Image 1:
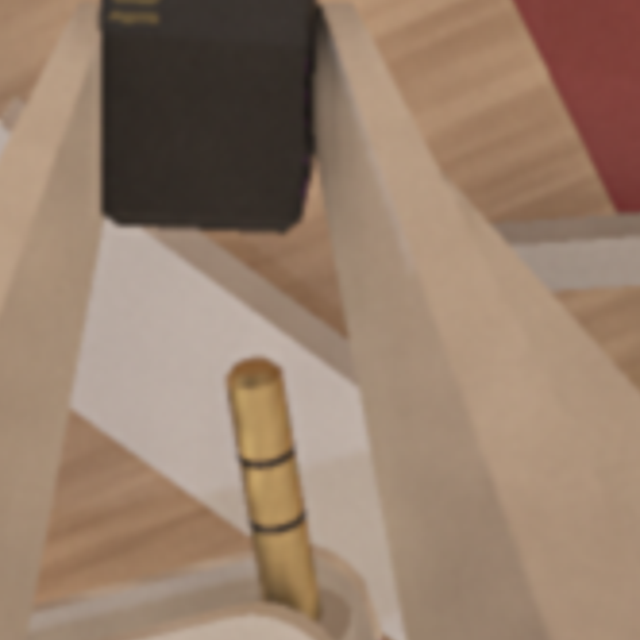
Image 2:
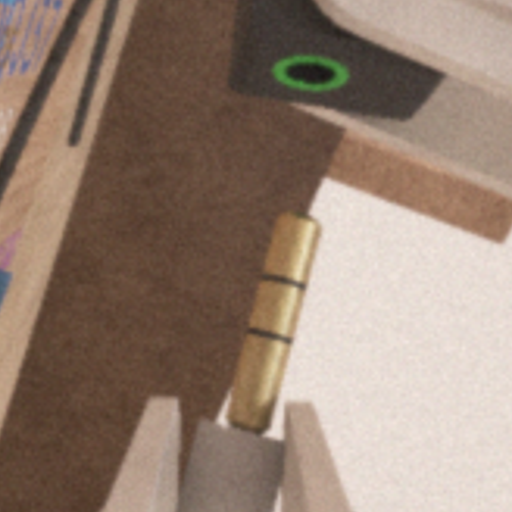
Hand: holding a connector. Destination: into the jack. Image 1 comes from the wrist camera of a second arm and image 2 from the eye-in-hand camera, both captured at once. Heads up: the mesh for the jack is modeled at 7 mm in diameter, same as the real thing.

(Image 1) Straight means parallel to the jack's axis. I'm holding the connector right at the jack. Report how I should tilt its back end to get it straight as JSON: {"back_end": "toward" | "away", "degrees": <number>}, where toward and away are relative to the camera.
{"back_end": "toward", "degrees": 7}
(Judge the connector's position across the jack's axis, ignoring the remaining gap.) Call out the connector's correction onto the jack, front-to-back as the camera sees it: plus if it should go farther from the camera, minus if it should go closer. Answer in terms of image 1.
+2.5 mm
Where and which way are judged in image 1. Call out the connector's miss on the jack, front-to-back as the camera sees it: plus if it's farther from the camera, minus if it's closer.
-2.5 mm
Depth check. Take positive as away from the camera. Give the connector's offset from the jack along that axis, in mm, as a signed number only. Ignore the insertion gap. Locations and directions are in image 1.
-2.5
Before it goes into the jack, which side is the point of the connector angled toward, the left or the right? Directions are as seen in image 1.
It's angled toward the left.
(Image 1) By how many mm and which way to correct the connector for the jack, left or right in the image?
6.1 mm left
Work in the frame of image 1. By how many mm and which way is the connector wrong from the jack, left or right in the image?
6.1 mm right
